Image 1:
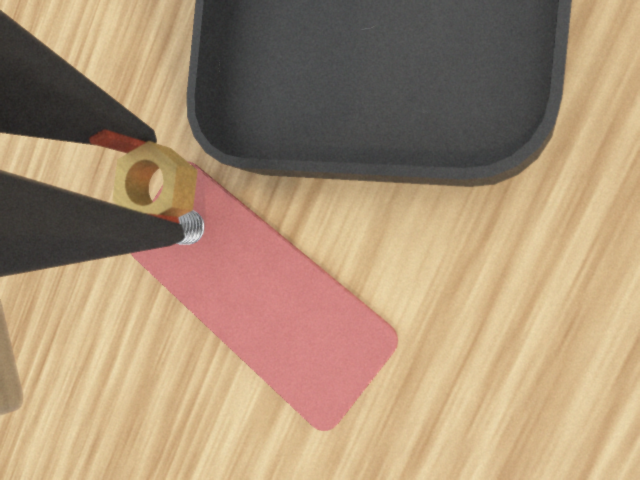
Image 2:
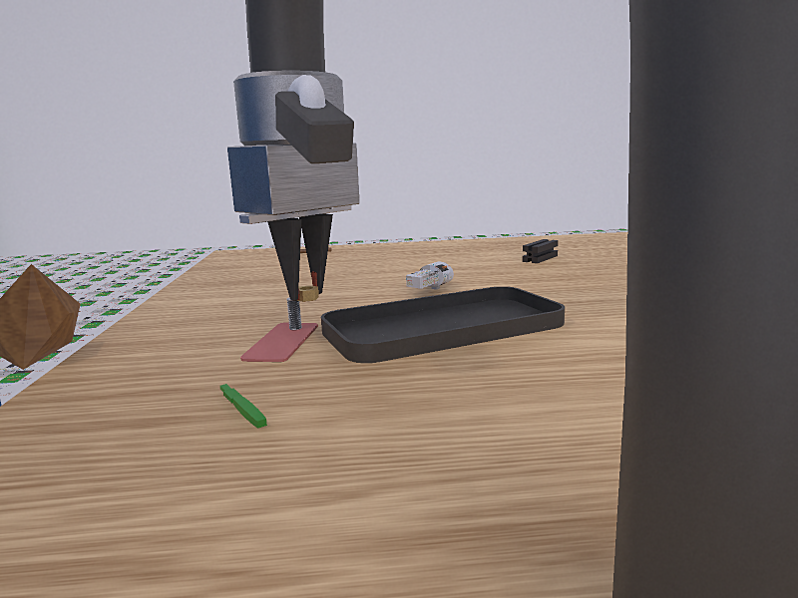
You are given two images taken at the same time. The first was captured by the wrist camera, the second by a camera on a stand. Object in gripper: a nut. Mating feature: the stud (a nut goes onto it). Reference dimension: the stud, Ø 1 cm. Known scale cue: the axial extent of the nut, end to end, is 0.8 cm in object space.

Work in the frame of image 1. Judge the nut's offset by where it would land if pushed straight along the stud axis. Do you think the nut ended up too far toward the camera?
Yes

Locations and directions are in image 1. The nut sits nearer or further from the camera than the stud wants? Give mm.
Nearer, 9 mm.
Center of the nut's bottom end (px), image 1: [167, 187]
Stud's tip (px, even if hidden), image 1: [132, 221]
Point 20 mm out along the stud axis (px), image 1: [69, 216]
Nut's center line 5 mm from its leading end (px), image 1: [153, 184]
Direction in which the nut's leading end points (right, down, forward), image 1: [0.35, 0.03, 0.94]
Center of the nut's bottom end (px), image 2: [307, 298]
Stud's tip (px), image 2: [293, 298]
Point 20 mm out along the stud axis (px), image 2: [290, 273]
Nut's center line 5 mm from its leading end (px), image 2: [306, 292]
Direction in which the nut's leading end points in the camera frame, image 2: [0.03, 0.96, 0.27]
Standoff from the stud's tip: 0 mm
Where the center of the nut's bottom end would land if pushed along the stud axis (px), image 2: [307, 299]
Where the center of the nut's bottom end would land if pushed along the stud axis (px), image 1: [167, 187]

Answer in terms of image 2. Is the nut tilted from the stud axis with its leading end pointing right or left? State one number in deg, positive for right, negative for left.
0
